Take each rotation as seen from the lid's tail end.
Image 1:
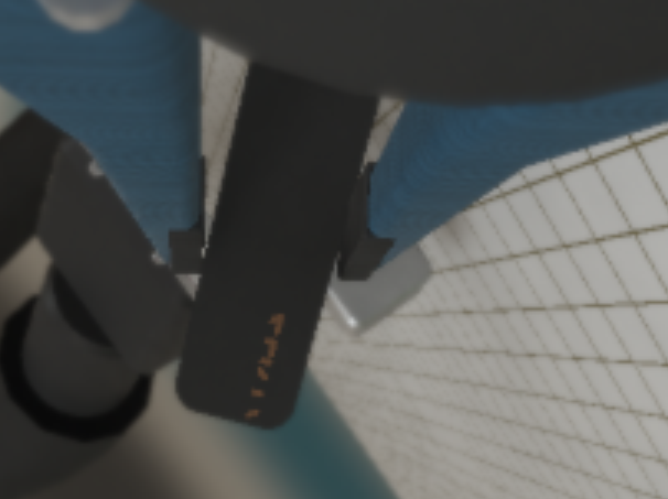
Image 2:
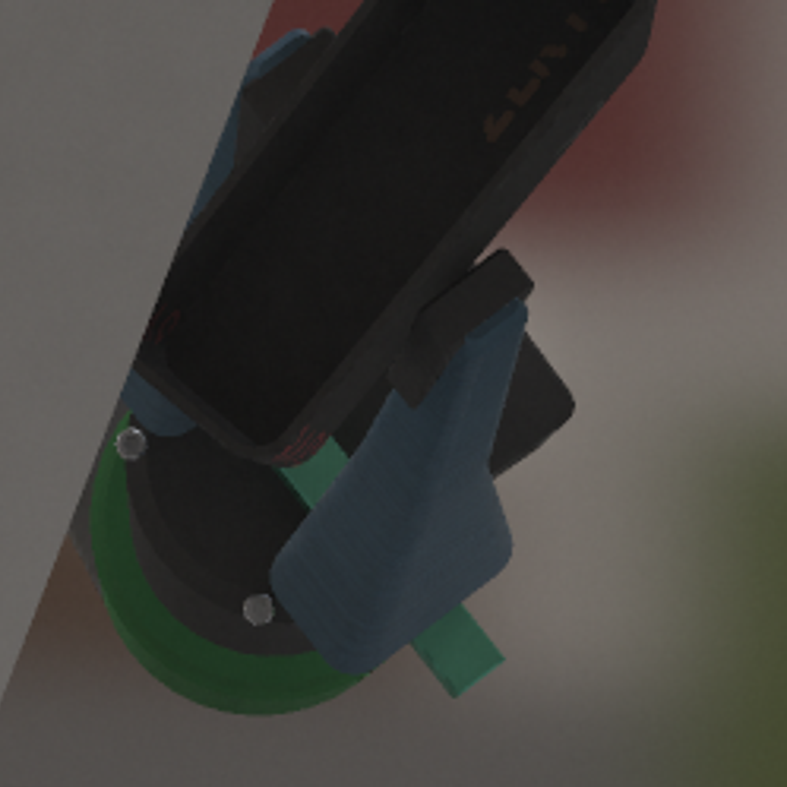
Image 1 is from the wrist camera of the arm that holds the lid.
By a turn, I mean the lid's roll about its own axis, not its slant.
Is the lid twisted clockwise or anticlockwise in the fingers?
clockwise
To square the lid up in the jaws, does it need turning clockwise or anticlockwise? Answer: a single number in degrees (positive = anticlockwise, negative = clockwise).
12
